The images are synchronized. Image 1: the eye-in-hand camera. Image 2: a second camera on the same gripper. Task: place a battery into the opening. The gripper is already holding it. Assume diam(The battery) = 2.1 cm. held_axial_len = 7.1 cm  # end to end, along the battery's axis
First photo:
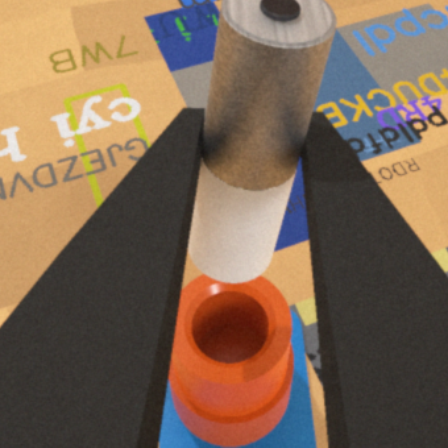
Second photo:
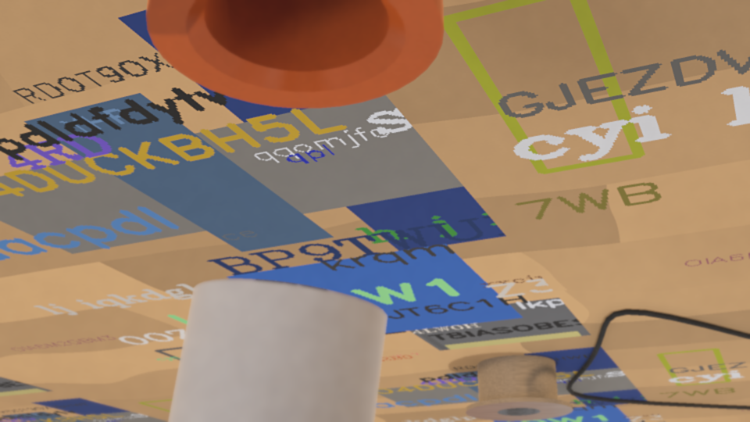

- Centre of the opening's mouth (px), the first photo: (230, 322)
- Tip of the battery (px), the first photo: (230, 247)
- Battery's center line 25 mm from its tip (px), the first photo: (244, 179)
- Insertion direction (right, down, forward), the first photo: [-0.01, 0.66, 0.75]
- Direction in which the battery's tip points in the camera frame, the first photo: [-0.14, 0.72, 0.68]
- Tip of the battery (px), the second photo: (291, 301)
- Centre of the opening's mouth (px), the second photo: (296, 37)
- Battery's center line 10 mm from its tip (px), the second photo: (276, 394)
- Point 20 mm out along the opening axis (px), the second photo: (290, 195)
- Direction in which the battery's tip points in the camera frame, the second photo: [0.13, -0.95, 0.30]
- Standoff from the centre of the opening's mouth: 30 mm
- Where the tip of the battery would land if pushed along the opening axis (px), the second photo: (300, 59)
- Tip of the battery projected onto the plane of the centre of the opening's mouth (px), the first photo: (230, 306)

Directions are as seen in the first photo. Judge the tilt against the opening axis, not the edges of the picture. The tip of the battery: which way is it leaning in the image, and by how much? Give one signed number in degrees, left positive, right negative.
7.6°

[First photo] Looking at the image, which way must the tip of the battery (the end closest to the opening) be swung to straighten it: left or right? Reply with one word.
right

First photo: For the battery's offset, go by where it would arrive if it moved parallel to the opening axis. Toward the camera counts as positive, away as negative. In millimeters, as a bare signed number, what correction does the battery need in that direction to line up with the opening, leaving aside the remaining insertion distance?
5

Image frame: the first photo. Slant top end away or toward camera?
toward
